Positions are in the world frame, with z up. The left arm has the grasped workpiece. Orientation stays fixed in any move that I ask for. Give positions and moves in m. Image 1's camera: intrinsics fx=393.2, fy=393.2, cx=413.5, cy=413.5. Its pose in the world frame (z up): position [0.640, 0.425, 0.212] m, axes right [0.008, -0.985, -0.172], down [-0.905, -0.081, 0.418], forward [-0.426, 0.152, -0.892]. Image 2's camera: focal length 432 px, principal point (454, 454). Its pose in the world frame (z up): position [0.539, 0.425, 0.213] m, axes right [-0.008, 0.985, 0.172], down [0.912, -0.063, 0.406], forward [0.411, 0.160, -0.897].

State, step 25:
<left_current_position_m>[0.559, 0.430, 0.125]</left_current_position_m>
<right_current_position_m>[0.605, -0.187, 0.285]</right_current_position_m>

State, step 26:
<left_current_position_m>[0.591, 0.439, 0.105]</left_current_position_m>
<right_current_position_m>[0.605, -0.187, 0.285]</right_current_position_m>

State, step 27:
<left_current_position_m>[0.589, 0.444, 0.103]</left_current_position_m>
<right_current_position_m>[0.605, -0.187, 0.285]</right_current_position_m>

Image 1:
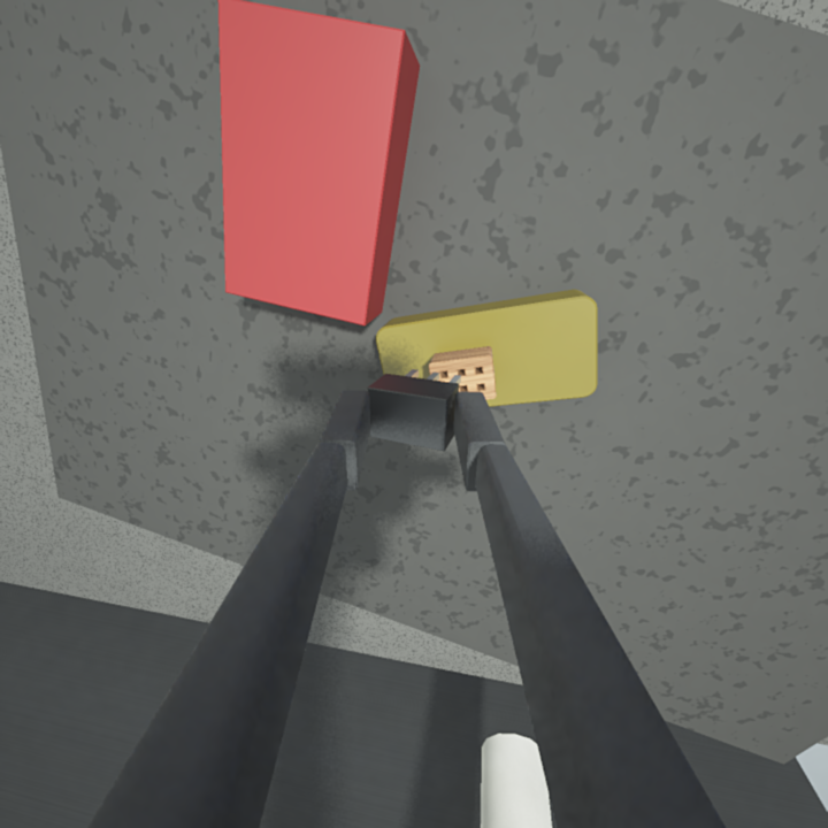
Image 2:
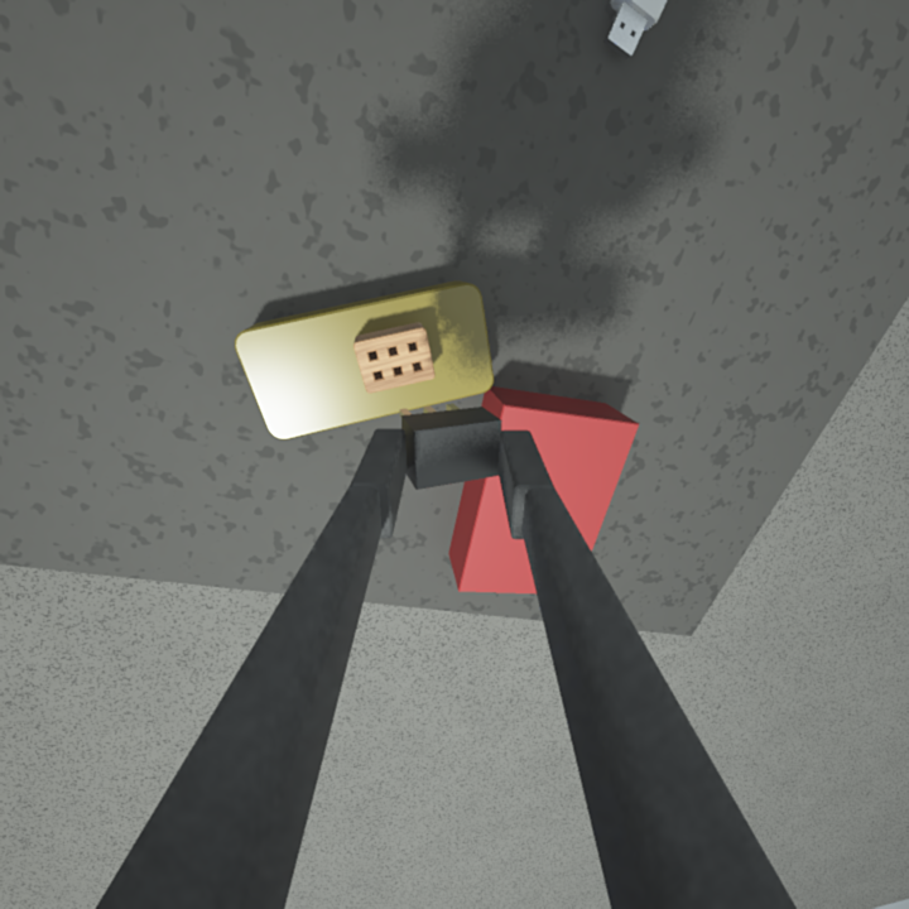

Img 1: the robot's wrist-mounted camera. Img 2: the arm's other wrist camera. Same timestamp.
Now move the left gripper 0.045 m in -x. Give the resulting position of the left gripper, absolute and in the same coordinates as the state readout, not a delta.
[0.544, 0.444, 0.103]
